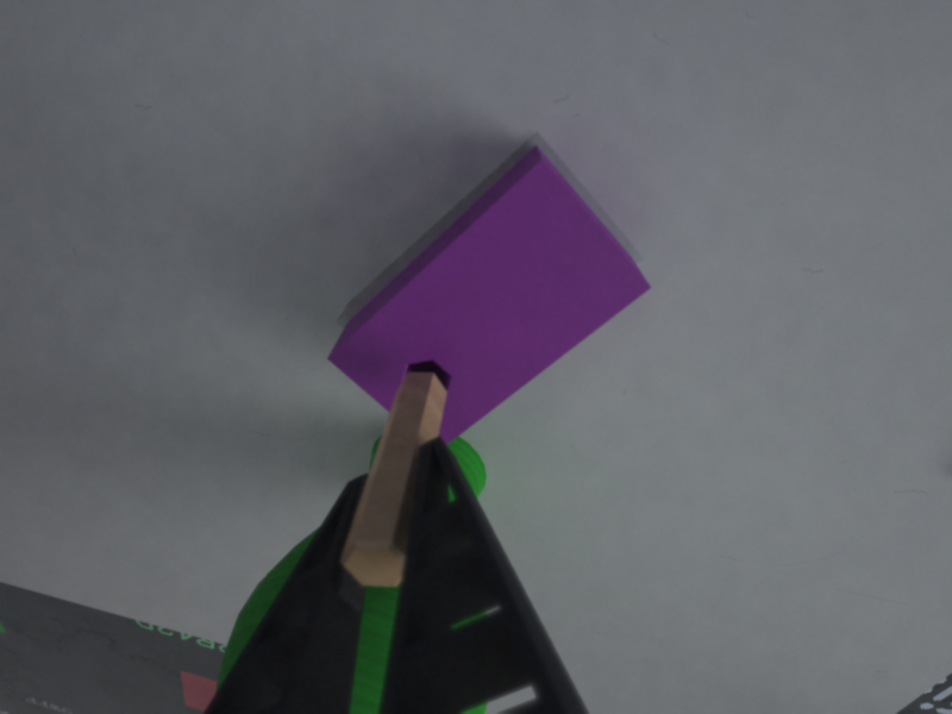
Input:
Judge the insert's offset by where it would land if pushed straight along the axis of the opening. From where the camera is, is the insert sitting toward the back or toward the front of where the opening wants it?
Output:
front
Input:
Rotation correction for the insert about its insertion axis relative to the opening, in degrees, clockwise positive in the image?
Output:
-13
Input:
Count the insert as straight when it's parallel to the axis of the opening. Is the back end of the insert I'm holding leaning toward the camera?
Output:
No.
